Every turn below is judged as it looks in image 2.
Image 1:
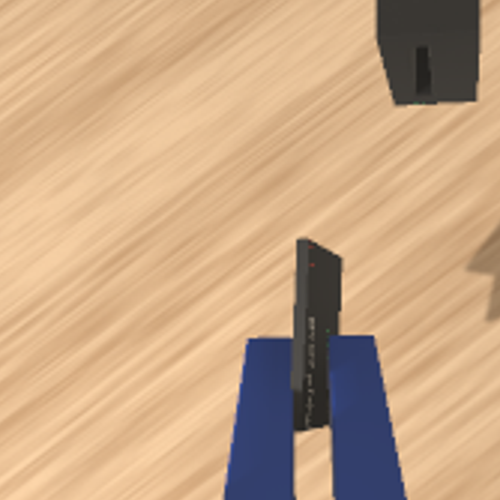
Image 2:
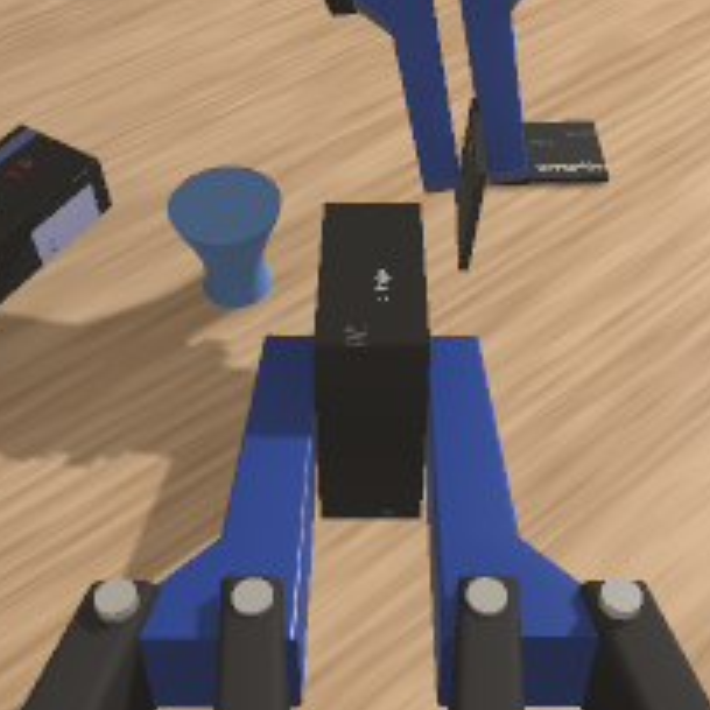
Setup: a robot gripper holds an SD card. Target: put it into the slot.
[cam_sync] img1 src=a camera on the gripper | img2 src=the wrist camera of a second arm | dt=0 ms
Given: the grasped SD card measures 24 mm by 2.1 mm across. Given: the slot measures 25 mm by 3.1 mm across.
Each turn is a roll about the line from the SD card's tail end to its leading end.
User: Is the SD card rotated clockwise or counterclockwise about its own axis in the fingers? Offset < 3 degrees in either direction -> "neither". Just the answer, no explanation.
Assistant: clockwise
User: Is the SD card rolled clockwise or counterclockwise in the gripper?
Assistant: clockwise
